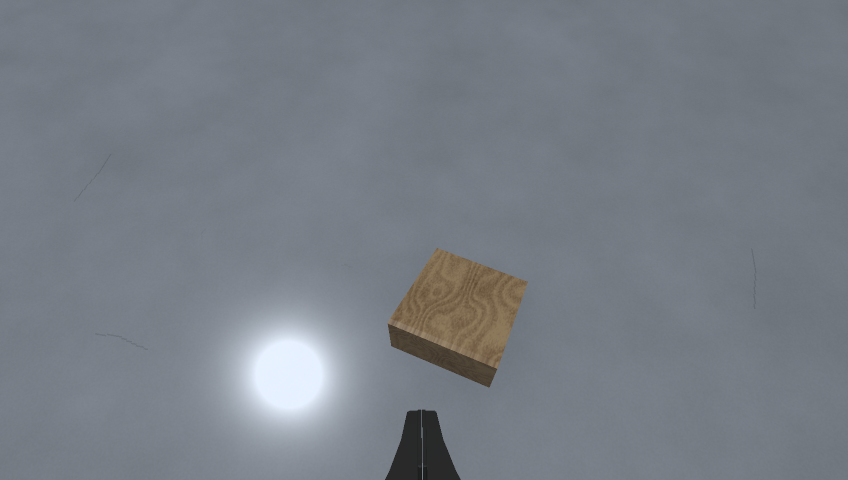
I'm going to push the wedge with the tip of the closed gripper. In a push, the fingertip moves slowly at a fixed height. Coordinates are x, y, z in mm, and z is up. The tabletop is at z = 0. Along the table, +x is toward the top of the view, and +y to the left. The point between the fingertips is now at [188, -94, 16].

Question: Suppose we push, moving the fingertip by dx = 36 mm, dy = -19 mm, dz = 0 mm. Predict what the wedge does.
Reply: It slides, and turns counterclockwise by about 25° (seen from above).

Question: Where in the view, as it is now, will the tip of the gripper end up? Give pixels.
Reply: [474, 311]

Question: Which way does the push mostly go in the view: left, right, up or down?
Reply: up

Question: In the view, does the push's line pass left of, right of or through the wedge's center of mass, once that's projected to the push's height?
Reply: Right of it

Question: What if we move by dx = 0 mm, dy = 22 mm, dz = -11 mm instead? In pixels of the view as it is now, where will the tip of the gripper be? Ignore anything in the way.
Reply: [358, 422]

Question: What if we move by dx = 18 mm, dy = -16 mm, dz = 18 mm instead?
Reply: [471, 344]

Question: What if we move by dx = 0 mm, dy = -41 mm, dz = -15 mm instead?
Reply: [539, 425]

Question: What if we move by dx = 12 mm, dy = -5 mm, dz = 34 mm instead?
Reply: [438, 345]

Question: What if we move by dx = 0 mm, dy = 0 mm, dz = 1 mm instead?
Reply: [421, 415]
